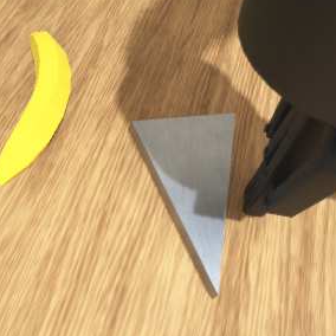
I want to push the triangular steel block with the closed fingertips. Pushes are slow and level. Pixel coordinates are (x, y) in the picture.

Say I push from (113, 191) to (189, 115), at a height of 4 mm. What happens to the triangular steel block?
It slides, and turns clockwise by about 40° (seen from above).
